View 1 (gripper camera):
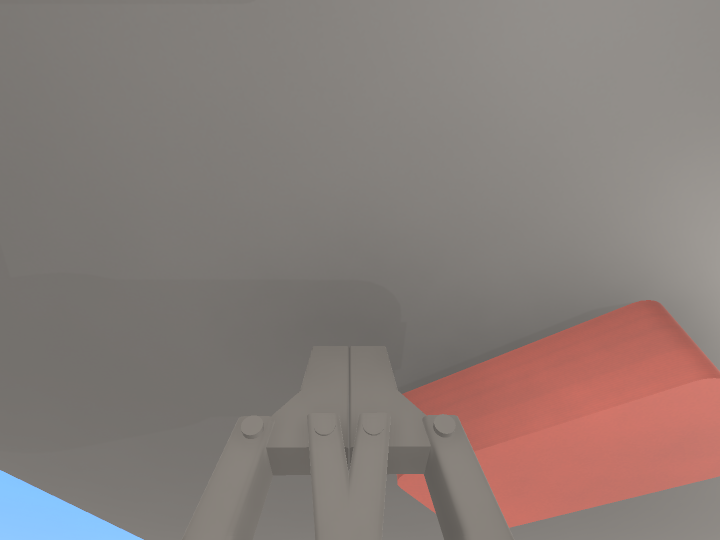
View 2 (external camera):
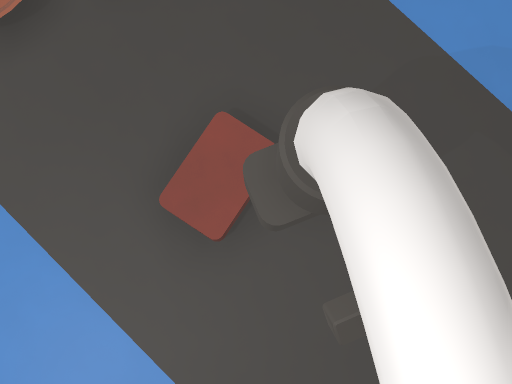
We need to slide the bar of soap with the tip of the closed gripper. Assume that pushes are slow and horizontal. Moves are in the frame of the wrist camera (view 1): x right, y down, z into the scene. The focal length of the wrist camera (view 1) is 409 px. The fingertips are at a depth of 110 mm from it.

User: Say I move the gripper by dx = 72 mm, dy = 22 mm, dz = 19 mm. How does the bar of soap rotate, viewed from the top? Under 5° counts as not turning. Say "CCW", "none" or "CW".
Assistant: CW

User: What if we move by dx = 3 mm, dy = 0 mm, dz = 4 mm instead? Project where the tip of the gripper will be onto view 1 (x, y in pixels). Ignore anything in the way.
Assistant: (359, 357)

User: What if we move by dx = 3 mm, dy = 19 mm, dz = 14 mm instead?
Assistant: (359, 414)
